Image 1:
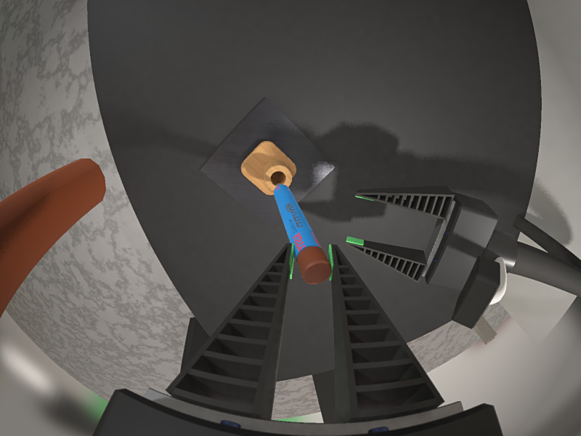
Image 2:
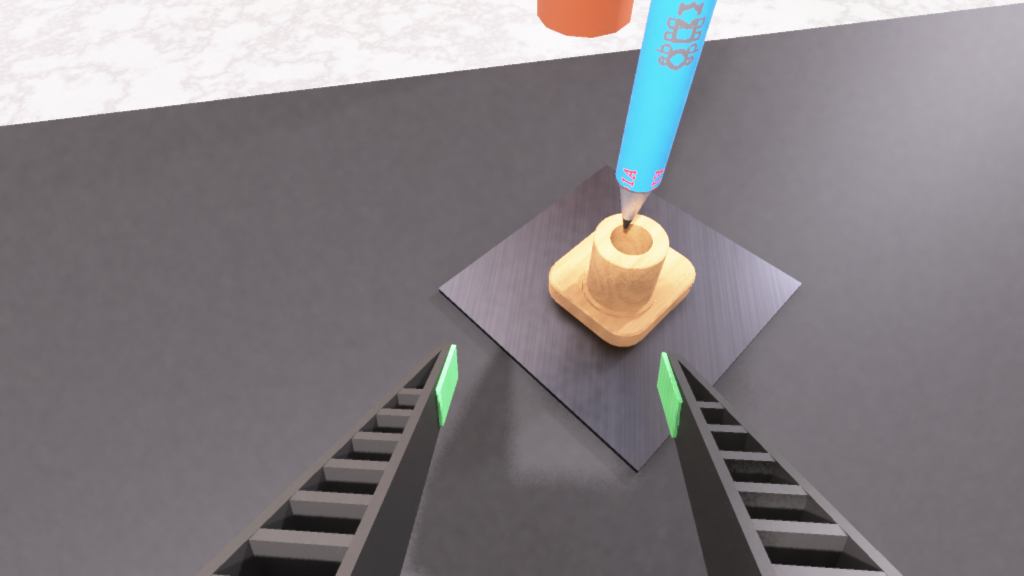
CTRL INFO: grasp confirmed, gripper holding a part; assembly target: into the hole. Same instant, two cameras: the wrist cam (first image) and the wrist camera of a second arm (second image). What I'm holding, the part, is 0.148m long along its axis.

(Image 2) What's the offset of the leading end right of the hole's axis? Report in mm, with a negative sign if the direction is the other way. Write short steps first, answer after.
Leading end at (625, 227), hole at (631, 239)
Gap along the axis ≈ 6.0 mm
Pushed straight in, it lands at (622, 237)
Its miss has a component of 8.8 px left
Scale that way ≈ 2.5 px/mm
Offset = 8.8 / 2.5 = 3.5 mm
=> -3.5
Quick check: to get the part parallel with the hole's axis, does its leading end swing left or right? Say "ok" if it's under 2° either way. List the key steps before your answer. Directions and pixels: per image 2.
Leading end at (625, 227)
50 mm back along its center line: (651, 124)
If it were straight, that would be at (650, 120)
The difference has a component of 2.3 px right
At about 3.21 px/mm, that's 2.3 / 3.21 = 0.7 mm
Its back end leans asin(0.7 / 50) = 1° that way, so its leading end points left
=> ok
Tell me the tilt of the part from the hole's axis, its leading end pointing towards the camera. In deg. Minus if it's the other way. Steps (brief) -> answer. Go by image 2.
If it were straight, the part would be seen about 44° from end-on
It's seen about 41° from end-on
Its back end leans 44 - 41 = 3° towards the camera, so its leading end points away from the camera
=> -3
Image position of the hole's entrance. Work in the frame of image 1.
(278, 178)
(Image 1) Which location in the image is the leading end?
(277, 183)
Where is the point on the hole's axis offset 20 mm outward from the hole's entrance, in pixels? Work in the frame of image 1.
(280, 184)
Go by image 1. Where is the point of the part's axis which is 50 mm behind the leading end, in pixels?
(285, 200)
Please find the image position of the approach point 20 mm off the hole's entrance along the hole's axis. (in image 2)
(640, 204)
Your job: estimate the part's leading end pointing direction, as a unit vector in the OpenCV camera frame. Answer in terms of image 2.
[0.02, 0.55, 0.83]
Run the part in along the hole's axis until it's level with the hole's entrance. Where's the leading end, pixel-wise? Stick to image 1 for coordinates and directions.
(277, 181)
